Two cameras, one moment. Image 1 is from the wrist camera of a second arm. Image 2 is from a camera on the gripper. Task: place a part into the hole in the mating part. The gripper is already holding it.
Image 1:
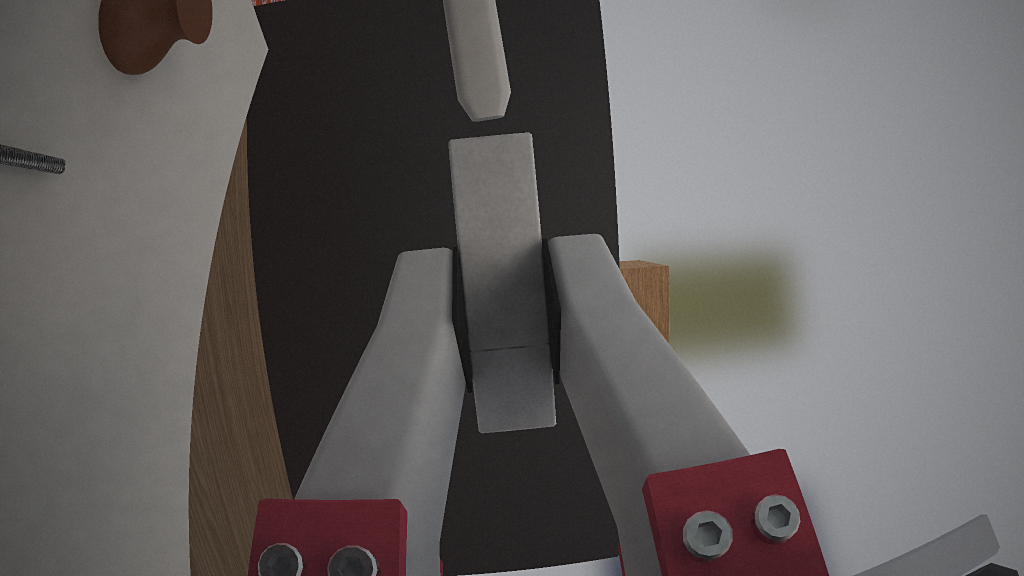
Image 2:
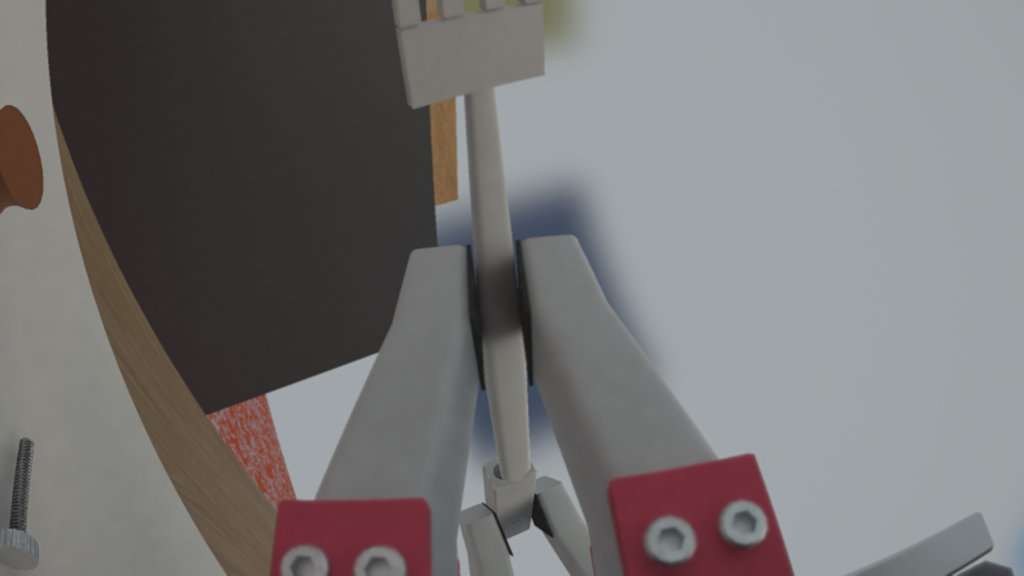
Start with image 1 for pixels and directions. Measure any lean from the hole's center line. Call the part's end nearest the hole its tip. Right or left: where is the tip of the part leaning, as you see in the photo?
right

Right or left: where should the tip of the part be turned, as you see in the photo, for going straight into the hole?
left

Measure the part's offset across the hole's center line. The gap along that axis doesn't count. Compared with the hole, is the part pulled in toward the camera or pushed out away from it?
Pulled in

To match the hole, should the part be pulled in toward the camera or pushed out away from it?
Pushed out

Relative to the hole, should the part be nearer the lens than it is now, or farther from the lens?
Farther
